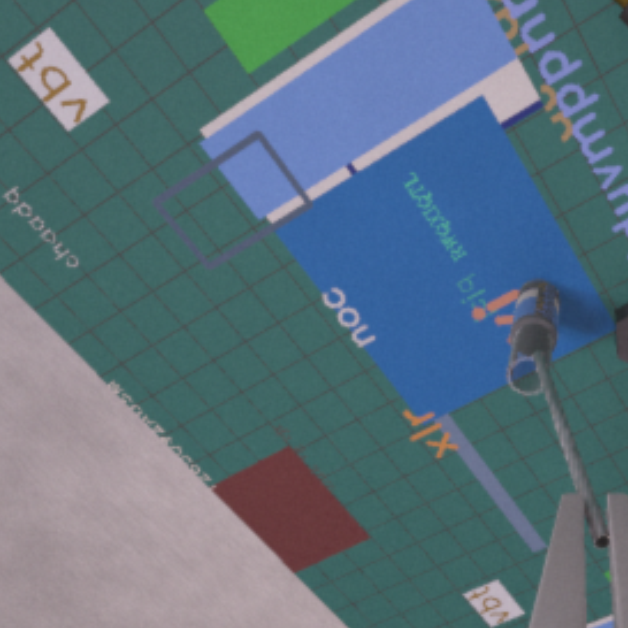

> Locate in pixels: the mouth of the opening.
(528, 376)
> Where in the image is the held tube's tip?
(538, 355)
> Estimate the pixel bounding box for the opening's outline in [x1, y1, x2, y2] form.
[510, 360, 546, 392]
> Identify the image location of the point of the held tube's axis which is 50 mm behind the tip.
(563, 428)
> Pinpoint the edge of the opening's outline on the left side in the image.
(510, 374)
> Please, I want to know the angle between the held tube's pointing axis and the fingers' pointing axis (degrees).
12 deg
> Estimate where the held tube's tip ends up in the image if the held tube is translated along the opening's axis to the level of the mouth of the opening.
(538, 354)
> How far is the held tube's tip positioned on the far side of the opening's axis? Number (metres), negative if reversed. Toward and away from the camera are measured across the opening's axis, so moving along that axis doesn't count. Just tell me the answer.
-0.0096
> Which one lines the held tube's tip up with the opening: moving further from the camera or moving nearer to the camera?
Further
